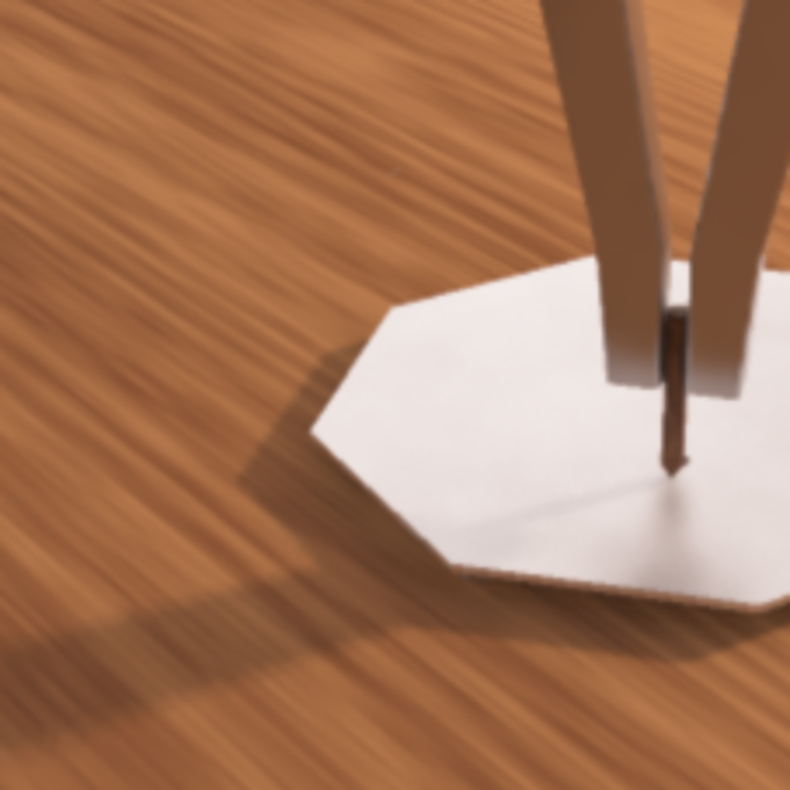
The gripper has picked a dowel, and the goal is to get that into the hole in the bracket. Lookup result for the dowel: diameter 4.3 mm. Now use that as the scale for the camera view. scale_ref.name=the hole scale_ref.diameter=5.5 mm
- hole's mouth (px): (675, 460)
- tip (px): (671, 476)
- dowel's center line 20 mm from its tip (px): (676, 376)
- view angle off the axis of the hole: 60 deg
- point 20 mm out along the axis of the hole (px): (680, 361)
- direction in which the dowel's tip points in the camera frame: [-0.02, 0.83, 0.56]
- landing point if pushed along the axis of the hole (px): (671, 477)
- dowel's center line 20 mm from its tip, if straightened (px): (675, 376)
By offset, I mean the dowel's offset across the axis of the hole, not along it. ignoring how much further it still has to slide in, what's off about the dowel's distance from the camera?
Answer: it's too close
